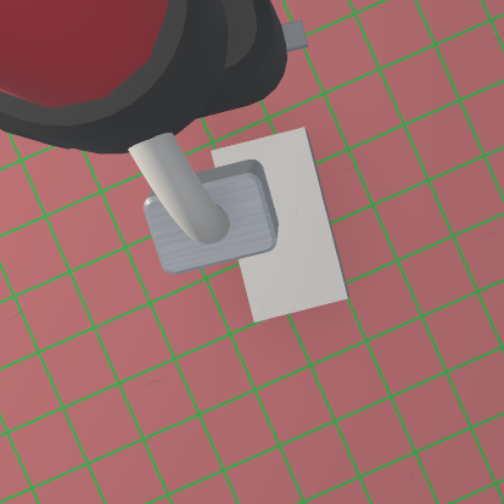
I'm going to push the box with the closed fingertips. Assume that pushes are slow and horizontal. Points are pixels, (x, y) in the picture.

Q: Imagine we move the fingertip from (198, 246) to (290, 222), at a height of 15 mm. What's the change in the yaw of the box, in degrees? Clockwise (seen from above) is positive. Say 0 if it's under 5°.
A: 0
